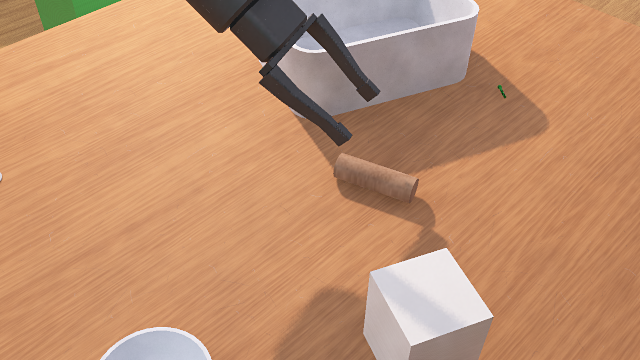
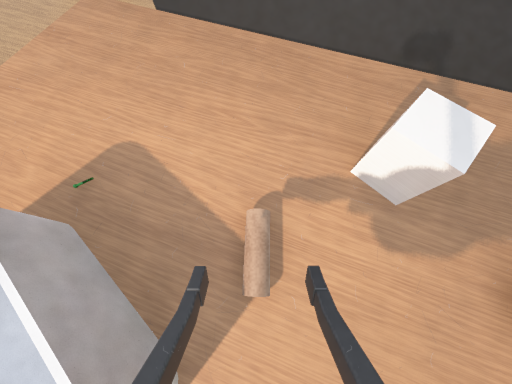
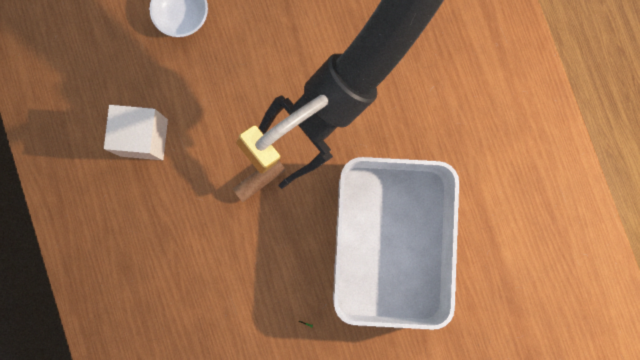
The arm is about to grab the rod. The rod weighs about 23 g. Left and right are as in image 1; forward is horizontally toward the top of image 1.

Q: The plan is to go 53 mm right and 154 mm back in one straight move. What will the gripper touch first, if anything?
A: The plastic block
